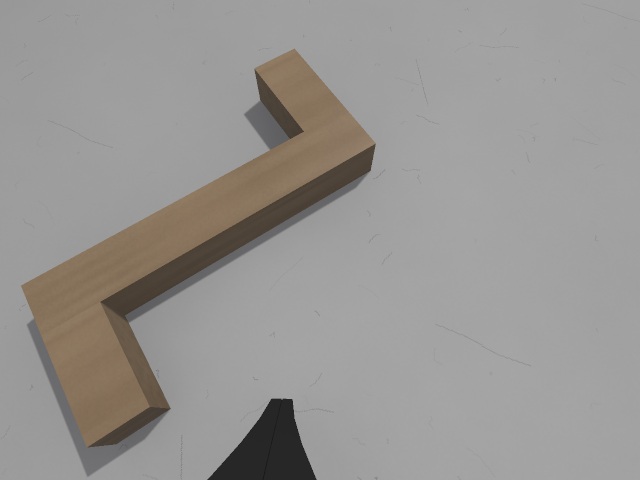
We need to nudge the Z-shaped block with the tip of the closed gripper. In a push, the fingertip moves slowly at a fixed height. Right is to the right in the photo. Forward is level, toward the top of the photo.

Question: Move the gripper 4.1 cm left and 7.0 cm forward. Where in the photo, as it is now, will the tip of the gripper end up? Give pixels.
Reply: (160, 183)

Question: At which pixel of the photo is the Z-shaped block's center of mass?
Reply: (216, 221)

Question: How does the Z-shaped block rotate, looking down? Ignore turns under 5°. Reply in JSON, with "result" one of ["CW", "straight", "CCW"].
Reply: {"result": "CW"}

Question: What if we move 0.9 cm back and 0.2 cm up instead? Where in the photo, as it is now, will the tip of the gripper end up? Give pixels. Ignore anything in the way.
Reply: (280, 467)

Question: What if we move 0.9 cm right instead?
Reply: (318, 425)

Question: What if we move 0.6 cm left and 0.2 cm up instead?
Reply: (258, 425)
